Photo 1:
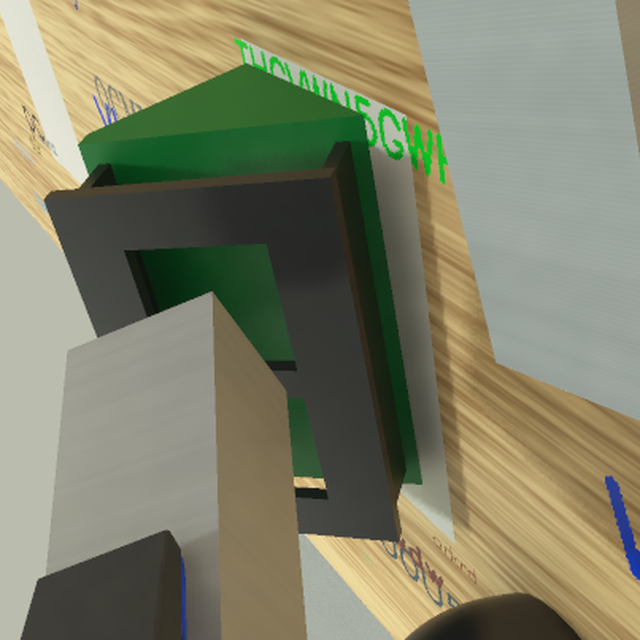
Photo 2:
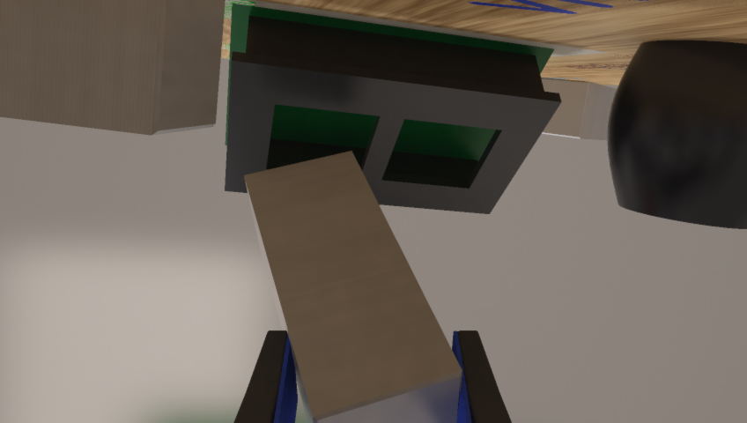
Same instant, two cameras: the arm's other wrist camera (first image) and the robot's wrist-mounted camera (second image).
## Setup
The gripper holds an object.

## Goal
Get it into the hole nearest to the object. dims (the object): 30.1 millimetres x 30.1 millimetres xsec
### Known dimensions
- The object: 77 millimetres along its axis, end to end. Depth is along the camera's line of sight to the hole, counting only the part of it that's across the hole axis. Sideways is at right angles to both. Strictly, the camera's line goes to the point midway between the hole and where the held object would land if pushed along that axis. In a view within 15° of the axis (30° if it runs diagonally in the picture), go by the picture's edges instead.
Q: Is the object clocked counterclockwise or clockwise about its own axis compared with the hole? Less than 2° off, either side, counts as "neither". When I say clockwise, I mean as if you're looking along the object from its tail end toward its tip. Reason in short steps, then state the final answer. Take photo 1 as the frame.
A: Across its tip, its midline runs from (114, 392) to (247, 342)
Matched to the hole, that would run from (107, 383) to (253, 352)
So it's rolled about 12° counterclockwise
Answer: Counterclockwise
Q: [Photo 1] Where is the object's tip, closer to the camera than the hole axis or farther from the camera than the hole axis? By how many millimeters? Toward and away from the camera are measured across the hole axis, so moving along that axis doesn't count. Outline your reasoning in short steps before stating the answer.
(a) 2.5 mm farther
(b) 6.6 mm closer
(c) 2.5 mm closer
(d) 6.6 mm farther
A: Photo 1: tip at (179, 368), hole at (211, 311)
Photo 2: tip at (304, 202), hole at (320, 143)
Let g be the gap along the axis, d the offset away from photo 1's camera, and s the offset to the right in photo 1
s ≈ -0.1 mm
In photo 1 it looks 12.2 mm out along the axis: 0.66 g + 0.75 d = 12.2
In photo 2 it looks -4.6 mm across the axis (right is positive): 0.69 d + 0.72 s = -4.6
Solving: g = 25.9 mm, d = -6.6 mm
Answer: b
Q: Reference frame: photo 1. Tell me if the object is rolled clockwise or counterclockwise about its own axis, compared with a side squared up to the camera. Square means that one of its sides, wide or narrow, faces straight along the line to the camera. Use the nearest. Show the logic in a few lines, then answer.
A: Across its tip, its midline runs from (114, 392) to (247, 342)
Square to the camera, that would run from (103, 368) to (255, 368)
So it's rolled about 30° counterclockwise
Answer: Counterclockwise
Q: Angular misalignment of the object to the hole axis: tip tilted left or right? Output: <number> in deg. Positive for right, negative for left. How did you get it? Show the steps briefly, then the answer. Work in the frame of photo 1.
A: Tip at (179, 368)
30 mm back along its center line: (179, 499)
If it were straight, that would be at (117, 478)
The difference has a component of 64.5 px right
At about 5.91 px/mm, that's 64.5 / 5.91 = 10.9 mm
Its tail end leans asin(10.9 / 30) = 21° that way, so its tip points left
Answer: -21
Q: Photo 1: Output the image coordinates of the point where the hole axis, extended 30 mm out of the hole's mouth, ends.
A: (160, 403)
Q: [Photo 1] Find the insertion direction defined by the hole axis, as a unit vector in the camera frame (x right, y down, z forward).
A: [0.35, -0.67, 0.66]
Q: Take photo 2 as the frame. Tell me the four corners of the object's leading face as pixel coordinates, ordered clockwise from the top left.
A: (246, 175), (348, 151), (355, 227), (262, 250)
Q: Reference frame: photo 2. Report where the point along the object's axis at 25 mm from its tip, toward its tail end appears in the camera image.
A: (326, 262)
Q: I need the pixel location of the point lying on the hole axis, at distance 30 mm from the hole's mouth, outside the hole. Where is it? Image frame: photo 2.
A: (320, 224)
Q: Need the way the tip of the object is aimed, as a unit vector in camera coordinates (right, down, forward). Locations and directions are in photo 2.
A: [-0.31, -0.63, 0.71]
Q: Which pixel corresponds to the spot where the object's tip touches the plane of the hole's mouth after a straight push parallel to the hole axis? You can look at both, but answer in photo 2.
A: (305, 134)
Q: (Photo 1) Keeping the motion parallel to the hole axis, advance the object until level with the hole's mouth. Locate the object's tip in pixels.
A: (223, 290)
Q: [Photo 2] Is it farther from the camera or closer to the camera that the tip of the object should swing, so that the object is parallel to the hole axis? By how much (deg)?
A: 16° closer
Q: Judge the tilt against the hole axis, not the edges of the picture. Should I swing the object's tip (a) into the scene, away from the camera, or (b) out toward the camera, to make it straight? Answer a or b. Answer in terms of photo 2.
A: b
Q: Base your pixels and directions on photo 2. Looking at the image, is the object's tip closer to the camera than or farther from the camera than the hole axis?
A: Closer
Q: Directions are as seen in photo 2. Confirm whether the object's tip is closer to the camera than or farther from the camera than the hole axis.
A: Closer
